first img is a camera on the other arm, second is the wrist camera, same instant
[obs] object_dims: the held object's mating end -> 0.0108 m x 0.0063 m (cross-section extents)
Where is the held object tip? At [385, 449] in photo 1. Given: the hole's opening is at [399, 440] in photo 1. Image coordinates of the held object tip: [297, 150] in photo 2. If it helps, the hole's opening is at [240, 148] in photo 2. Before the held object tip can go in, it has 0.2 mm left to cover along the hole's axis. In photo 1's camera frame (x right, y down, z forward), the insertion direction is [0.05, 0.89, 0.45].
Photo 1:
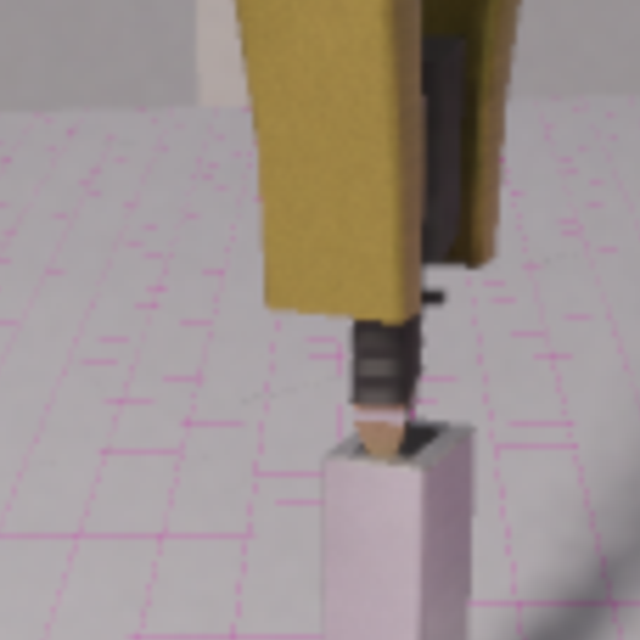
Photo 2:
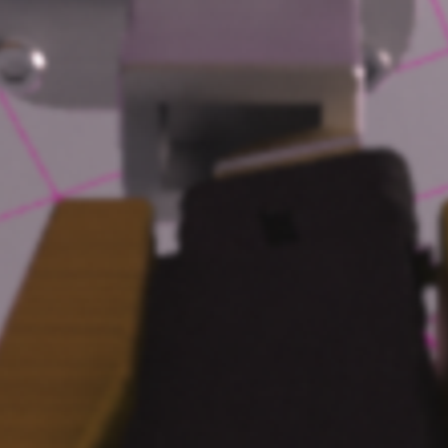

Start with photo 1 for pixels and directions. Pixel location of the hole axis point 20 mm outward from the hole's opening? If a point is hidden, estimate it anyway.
[402, 285]
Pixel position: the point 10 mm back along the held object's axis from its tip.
[387, 372]
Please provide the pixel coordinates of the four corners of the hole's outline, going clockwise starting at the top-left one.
[351, 451], [389, 422], [446, 429], [410, 459]
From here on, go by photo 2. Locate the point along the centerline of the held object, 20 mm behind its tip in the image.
[297, 293]
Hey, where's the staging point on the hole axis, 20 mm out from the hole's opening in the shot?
[233, 290]
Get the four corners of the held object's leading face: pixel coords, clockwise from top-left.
[259, 140], [326, 126], [334, 160], [268, 173]
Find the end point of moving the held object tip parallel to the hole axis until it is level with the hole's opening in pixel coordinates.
[297, 149]
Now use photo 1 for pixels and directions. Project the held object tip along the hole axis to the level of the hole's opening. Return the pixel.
[385, 450]
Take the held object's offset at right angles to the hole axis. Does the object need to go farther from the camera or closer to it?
Farther from the camera, by 4 mm.
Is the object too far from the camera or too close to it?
Too close to the camera, by 4 mm.
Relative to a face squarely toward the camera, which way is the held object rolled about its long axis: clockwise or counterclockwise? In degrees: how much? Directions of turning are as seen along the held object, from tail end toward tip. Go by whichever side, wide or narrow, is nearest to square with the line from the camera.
Unclear from this view: somewhere between 13° clockwise and 18° counterclockwise. A closer look or another angle would help.
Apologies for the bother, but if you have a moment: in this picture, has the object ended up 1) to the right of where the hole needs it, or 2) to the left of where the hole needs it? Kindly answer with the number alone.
2
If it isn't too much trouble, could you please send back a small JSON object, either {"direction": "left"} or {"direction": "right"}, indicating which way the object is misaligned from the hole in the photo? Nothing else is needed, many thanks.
{"direction": "left"}
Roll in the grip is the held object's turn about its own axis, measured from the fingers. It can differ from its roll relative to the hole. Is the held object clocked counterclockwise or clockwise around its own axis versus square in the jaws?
counterclockwise
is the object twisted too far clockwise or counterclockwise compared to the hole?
counterclockwise
